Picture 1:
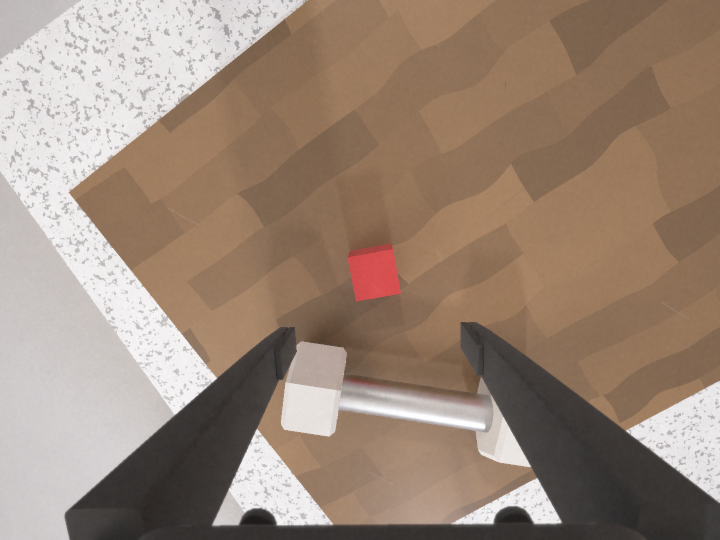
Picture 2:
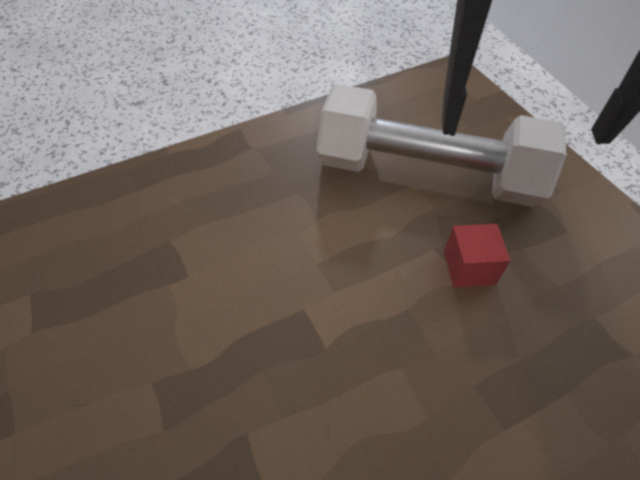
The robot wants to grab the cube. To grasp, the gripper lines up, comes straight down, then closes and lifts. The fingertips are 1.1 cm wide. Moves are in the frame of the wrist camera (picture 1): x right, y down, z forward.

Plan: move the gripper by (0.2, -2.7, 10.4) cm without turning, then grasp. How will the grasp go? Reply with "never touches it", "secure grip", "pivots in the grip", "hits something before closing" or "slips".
secure grip

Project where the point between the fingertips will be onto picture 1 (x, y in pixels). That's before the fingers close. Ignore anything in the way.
(373, 271)

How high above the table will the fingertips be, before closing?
0.4 cm

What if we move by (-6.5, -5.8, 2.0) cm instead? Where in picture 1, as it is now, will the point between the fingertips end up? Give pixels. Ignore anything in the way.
(238, 207)

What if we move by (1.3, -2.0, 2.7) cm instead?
(401, 287)

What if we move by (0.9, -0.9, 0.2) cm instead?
(397, 313)

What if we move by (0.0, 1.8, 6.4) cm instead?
(372, 347)
